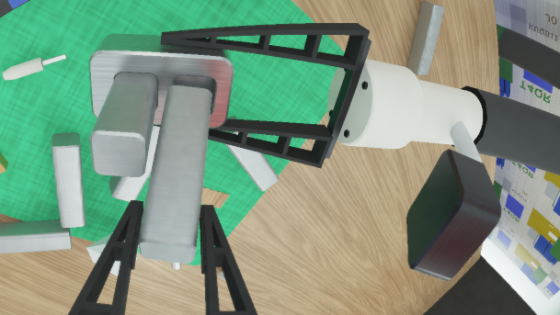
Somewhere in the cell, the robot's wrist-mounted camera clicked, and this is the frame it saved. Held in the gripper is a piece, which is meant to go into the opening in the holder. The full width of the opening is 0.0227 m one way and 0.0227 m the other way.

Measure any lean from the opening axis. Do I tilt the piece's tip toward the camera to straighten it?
No.
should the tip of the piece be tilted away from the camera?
yes
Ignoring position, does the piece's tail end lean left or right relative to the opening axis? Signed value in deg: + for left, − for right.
6
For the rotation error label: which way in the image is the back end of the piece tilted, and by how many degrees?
Left, 6°
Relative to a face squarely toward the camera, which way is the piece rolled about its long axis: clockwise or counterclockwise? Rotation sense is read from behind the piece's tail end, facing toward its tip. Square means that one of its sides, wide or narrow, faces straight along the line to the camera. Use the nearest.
counterclockwise
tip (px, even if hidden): (189, 100)
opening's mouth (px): (193, 96)
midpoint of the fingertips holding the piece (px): (171, 207)
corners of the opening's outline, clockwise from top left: (173, 75), (217, 78), (212, 115), (171, 113)
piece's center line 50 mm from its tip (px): (176, 184)
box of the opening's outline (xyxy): [171, 75, 217, 115]
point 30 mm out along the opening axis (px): (194, 125)
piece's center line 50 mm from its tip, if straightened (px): (188, 159)
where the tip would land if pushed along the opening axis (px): (189, 95)
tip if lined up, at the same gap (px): (193, 101)
